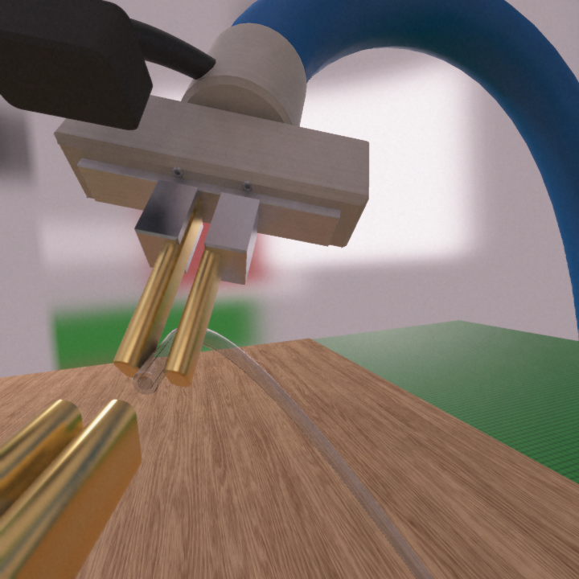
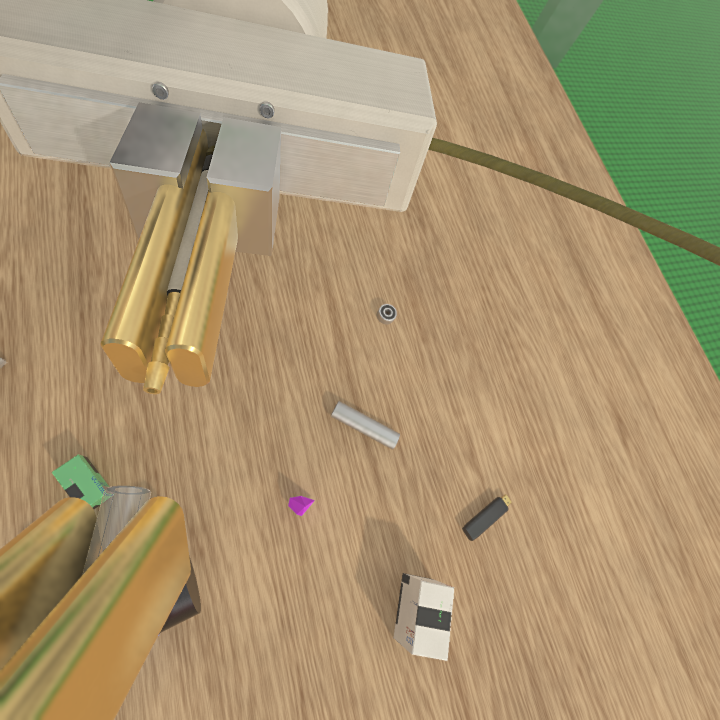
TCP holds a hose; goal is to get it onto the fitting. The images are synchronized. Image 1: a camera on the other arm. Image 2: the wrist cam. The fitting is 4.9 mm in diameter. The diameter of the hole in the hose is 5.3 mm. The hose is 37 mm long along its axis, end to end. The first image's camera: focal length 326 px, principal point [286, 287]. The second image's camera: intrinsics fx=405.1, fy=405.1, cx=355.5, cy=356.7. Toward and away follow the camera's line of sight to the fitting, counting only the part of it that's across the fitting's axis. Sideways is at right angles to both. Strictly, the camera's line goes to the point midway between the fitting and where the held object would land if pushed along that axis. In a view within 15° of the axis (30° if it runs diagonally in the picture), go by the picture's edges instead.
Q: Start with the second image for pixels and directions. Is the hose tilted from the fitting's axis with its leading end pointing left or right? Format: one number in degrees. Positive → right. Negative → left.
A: -2.0
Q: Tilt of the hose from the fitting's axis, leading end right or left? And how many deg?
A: Left, 2.0 degrees
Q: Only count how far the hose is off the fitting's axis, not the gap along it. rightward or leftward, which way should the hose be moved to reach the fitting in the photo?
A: leftward
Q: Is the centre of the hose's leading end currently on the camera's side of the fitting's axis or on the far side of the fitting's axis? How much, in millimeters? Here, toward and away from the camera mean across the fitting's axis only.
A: Far side, 2.2 mm
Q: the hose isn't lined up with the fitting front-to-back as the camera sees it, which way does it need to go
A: forward, toward the camera
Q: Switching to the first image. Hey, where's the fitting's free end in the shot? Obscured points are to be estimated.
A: [110, 418]
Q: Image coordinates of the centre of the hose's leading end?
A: [145, 383]
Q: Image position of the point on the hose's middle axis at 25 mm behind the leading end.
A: [167, 352]
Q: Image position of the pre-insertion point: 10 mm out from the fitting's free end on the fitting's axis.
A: [127, 397]
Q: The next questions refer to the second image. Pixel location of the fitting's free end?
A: [151, 390]
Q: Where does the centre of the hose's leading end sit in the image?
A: [128, 490]
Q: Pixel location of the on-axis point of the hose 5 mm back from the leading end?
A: [122, 514]
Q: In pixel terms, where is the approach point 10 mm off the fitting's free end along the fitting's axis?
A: [141, 430]
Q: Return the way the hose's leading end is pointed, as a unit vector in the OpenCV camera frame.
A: [-0.05, -0.86, 0.51]
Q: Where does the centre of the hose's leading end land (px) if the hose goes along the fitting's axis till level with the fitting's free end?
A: [154, 395]
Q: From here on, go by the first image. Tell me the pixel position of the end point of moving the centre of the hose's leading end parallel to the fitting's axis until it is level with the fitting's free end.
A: [111, 425]
